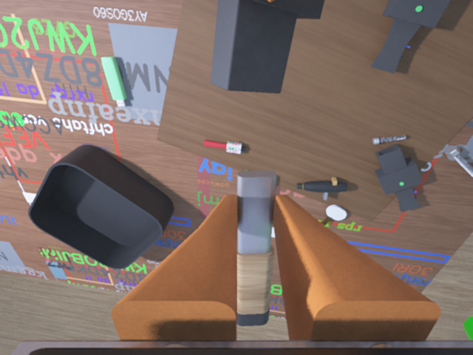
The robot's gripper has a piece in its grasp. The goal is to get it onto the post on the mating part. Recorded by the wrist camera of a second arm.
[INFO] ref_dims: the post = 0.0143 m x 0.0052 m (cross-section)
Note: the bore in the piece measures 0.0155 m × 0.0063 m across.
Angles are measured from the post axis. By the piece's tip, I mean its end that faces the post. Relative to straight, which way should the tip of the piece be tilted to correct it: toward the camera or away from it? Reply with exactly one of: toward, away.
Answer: away

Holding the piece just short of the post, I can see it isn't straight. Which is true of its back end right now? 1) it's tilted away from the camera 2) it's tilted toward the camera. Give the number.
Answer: 1

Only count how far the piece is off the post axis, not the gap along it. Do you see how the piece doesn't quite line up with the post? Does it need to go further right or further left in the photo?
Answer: It needs to go further right.

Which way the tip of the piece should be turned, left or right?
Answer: It should be turned to the right.
